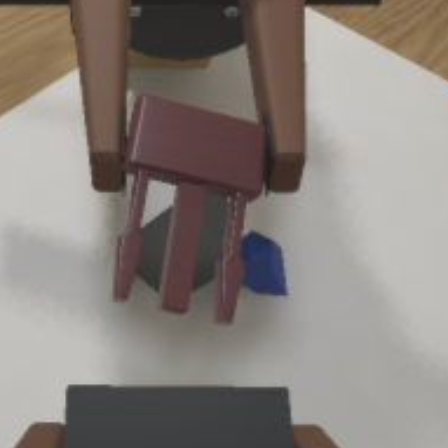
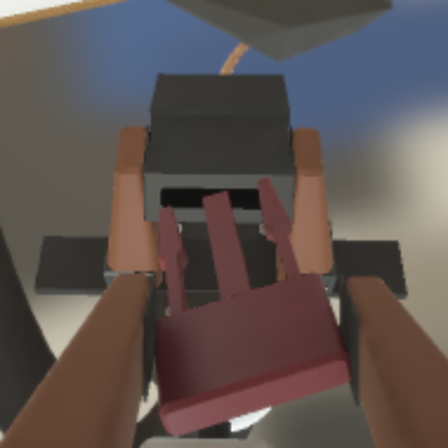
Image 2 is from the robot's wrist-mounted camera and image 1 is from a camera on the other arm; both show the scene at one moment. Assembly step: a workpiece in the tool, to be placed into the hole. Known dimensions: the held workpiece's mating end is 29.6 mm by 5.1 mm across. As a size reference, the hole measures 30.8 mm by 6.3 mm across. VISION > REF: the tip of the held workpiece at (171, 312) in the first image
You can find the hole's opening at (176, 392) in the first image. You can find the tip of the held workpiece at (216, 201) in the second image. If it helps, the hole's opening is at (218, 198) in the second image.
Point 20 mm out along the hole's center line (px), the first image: (174, 288)
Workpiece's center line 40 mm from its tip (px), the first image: (197, 144)
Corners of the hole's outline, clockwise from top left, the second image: (160, 187), (277, 188), (276, 209), (160, 208)
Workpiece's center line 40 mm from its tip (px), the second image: (249, 354)
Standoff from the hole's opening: 18 mm
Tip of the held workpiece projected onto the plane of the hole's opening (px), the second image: (217, 158)
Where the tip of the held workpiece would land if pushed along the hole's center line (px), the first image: (172, 402)
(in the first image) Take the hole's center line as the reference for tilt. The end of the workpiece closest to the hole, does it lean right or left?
It leans left.
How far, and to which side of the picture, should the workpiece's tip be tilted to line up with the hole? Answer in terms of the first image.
9° to the right
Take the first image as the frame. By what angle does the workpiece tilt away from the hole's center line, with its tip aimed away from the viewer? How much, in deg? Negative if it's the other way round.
6
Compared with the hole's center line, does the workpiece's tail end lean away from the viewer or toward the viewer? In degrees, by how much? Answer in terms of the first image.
Toward, 6°
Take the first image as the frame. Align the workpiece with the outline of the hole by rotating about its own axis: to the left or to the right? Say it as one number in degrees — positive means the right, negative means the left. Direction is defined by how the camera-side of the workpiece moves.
-14
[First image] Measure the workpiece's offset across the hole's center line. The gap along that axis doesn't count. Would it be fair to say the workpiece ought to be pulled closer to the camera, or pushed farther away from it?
pulled
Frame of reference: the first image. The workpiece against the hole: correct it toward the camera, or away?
toward the camera
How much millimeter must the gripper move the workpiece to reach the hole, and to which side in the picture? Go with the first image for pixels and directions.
1 mm to the right
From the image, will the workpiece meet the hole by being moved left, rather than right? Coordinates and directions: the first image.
No
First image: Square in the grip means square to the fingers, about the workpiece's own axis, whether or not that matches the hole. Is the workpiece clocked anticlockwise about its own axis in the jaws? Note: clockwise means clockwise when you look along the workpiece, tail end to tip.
Yes
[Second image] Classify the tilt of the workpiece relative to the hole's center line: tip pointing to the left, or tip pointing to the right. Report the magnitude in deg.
Left, 9°
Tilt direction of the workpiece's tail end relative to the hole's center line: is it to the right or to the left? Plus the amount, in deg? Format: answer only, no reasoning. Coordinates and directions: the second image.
Right, 9°
